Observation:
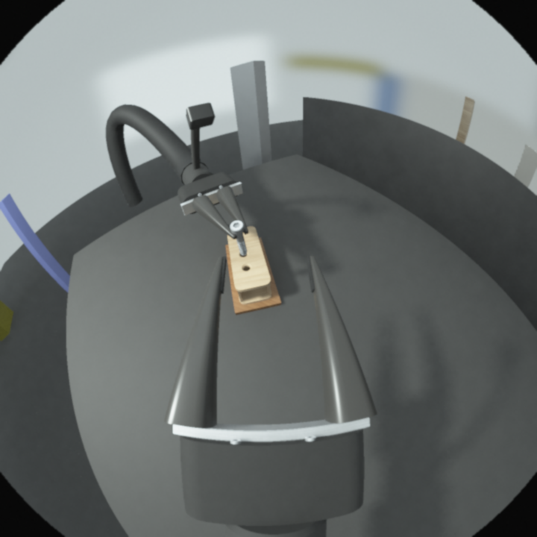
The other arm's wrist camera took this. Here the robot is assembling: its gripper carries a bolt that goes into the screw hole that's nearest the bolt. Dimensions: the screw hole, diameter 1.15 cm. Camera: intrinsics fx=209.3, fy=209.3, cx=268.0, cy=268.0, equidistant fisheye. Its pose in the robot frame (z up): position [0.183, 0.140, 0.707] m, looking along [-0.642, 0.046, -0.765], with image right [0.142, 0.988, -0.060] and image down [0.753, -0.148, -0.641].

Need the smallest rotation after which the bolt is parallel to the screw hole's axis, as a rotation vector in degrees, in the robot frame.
[-1, -13, 0]
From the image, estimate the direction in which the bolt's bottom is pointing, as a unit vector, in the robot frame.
[-0.22, 0.01, -0.98]
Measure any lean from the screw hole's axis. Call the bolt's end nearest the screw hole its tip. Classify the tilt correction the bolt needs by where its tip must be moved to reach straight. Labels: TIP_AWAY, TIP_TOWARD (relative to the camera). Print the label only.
TIP_TOWARD
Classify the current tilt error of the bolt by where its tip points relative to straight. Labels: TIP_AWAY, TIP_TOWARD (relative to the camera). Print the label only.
TIP_AWAY
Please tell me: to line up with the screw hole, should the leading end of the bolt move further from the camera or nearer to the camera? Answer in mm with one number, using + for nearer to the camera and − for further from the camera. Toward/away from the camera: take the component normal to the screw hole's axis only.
-4.4
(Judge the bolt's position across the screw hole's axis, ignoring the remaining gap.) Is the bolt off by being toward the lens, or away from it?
Toward the lens, 4.4 mm.
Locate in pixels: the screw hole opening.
[246, 267]
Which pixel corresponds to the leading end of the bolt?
[243, 252]
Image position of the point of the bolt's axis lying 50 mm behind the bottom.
[237, 229]
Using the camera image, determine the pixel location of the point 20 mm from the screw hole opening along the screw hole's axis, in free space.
[244, 258]
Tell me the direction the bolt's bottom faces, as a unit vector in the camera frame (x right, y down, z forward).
[0.04, 0.46, 0.89]
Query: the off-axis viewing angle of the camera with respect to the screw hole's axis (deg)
41 deg
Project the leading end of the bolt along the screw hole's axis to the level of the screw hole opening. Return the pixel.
[247, 269]
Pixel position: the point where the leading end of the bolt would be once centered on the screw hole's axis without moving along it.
[242, 250]
